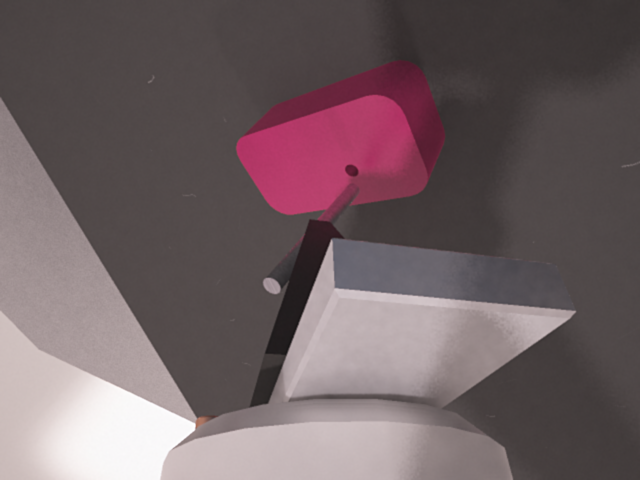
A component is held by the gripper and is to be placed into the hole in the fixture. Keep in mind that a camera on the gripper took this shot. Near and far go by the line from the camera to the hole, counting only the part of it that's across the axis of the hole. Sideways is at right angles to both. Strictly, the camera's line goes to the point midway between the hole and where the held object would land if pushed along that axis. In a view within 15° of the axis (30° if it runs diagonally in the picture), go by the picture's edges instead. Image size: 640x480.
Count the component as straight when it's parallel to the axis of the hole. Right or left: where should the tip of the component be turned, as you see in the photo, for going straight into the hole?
left
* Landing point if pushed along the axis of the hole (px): (361, 176)
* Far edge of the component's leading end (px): (350, 194)
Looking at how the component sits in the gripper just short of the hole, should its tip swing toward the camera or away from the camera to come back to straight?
Its tip should swing 10° toward the camera.
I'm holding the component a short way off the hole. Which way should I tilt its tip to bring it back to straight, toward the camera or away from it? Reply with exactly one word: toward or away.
toward
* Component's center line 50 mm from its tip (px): (276, 280)
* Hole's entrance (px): (351, 170)
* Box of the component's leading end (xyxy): [346, 183, 359, 196]
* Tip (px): (353, 189)
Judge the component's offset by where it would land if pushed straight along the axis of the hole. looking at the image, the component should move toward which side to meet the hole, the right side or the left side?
the left side
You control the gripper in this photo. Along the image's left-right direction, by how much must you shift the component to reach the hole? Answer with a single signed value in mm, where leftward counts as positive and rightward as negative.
+4 mm
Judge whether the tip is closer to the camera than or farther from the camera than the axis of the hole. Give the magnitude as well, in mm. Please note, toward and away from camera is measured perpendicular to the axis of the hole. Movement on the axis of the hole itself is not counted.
0 mm
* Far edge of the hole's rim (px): (348, 175)
